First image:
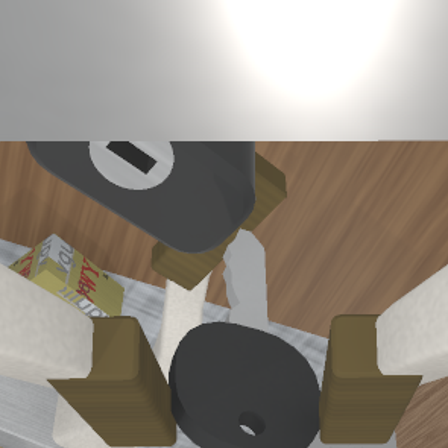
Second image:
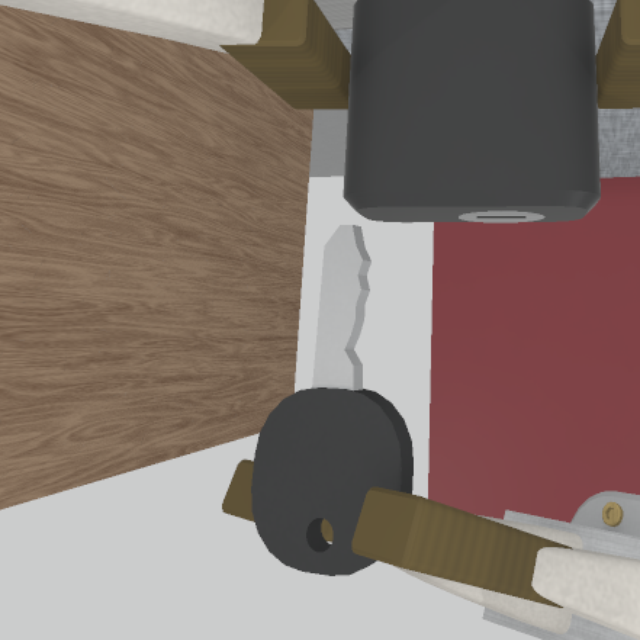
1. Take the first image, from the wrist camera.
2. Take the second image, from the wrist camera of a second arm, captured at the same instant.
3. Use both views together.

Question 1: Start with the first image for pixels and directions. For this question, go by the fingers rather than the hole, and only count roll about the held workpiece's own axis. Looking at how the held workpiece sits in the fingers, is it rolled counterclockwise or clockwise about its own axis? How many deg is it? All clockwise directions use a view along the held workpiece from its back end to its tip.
Clockwise, 24 degrees
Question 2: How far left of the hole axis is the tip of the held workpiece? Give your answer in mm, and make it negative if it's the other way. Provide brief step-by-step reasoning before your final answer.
Tip at [242, 235], hole at [131, 154]
Gap along the axis ≈ 1.2 mm
Pushed straight in, it lands at [242, 231]
Its miss has a component of 115.8 px right
Scale that way ≈ 6.31 px/mm
Offset = 115.8 / 6.31 = 18.4 mm
Answer: -18.4
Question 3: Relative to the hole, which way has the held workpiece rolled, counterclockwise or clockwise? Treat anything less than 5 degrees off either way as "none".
Counterclockwise
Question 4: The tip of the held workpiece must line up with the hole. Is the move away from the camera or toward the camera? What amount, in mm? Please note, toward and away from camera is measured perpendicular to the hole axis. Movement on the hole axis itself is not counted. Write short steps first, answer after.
The first image: tip at [242, 235], hole at [131, 154]
The second image: tip at [350, 225], hole at [501, 217]
Let g be the gap along the axis, d the offset away from the first image's camera, and s the offset to the right in the first image
s ≈ 18.3 mm
In the first image it looks 8.6 mm out along the axis: 0.58 g + 0.81 d - 0.1 s = 8.6
In the second image it looks 1.2 mm out along the axis: 0.99 g - 0.11 d + 0.07 s = 1.2
Solving: g = 1.2 mm, d = 12.0 mm
Answer: Toward, 12.0 mm
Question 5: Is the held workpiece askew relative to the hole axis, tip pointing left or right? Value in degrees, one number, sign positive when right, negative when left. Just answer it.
-1
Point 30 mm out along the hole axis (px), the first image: [112, 294]
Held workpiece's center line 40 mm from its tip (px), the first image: [247, 429]
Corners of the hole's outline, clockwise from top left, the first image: [116, 132], [157, 161], [146, 174], [105, 147]
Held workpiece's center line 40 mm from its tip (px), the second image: [327, 531]
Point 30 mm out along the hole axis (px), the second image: [501, 438]
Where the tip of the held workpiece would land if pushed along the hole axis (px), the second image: [351, 217]
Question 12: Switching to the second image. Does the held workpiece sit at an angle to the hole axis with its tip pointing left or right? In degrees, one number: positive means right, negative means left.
1
